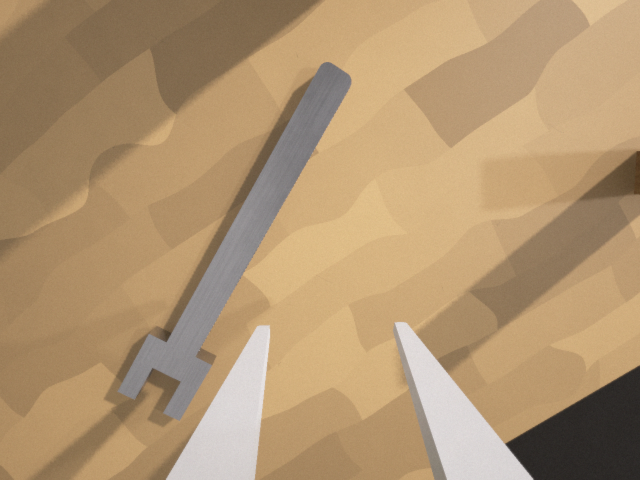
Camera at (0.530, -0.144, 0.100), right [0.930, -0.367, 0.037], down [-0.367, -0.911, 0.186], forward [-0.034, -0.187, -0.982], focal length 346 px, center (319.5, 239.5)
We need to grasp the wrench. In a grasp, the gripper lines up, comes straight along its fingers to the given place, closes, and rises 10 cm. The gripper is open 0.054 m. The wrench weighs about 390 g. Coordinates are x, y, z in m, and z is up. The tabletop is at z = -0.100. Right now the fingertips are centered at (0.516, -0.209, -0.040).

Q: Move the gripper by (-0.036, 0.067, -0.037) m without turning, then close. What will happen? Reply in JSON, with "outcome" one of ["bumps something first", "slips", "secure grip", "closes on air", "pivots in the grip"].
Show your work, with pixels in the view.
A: Open fingertips: (159, 207) and (267, 206)
Their height above the table: 0.023 m
Way in: clear.
Between the pads: nothing. They close 0.012 m short of it.
Answer: {"outcome": "closes on air"}
